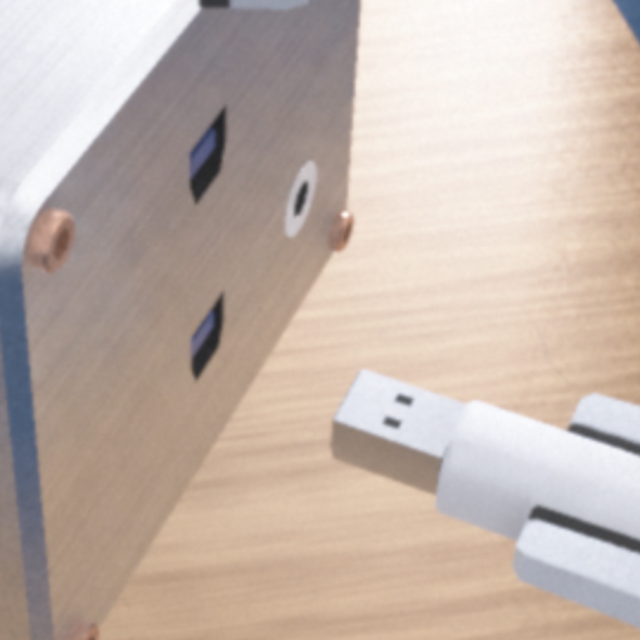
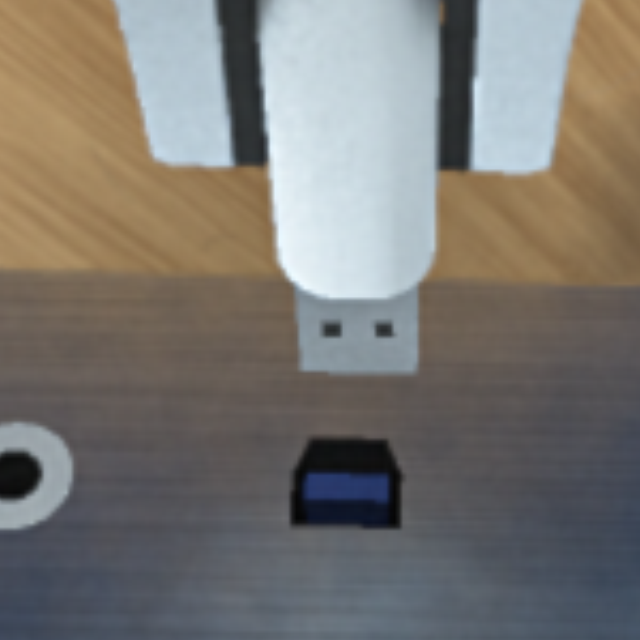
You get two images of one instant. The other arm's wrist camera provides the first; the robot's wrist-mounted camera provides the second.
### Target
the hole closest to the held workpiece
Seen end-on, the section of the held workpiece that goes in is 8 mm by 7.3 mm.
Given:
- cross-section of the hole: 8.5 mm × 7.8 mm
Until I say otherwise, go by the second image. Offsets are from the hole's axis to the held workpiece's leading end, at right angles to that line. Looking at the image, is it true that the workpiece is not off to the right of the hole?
No
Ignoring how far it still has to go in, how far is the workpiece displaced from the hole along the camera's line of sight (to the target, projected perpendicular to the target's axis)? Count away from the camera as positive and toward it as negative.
+3.4 mm
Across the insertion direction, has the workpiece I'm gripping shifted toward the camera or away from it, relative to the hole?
It has shifted away from the camera.
